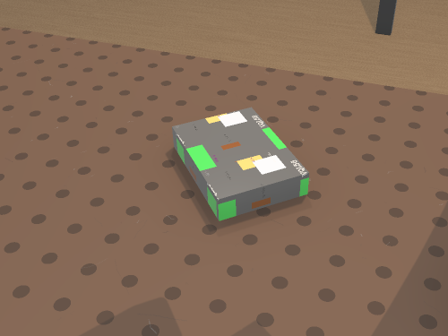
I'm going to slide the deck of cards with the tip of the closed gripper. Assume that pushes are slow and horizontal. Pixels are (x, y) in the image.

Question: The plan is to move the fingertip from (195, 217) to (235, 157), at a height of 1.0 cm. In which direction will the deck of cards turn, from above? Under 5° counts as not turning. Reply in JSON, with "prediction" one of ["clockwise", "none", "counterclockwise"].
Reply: {"prediction": "counterclockwise"}
